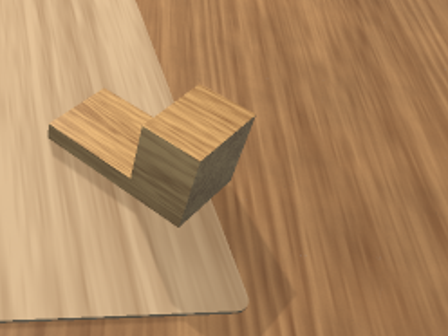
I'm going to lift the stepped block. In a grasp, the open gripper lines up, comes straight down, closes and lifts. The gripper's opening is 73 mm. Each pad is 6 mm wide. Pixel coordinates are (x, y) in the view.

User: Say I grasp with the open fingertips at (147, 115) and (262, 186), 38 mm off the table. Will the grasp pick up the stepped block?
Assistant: Yes
